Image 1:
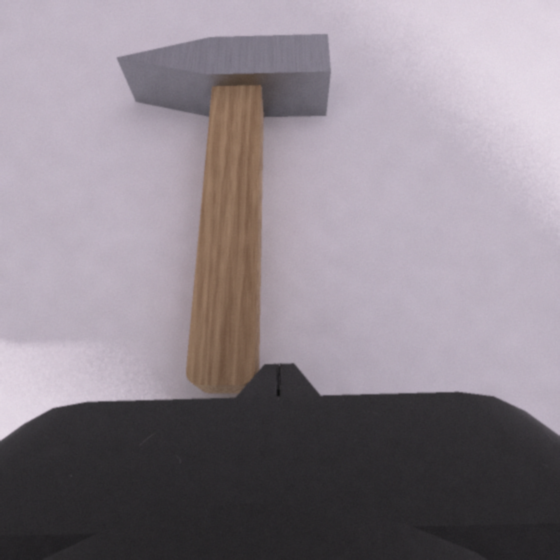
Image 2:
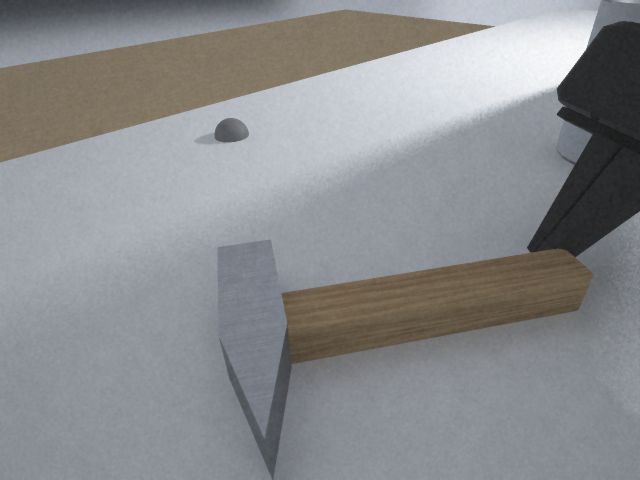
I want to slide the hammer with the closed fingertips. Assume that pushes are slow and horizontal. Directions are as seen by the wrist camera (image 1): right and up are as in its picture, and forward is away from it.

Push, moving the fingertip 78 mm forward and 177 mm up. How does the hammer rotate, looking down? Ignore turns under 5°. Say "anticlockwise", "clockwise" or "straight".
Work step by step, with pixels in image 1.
The push goes from (280, 384) to (279, 53).
In image 1, it goes mostly up.
The center of mass is at (245, 88). Projected to the push's height, it's at (246, 99).
The push's line passes right of the center of mass.
Pushing up, right of the center of mass, turns it counterclockwise.
Answer: anticlockwise

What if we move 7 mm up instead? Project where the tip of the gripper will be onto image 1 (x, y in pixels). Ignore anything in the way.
(280, 366)

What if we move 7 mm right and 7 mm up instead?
(297, 368)
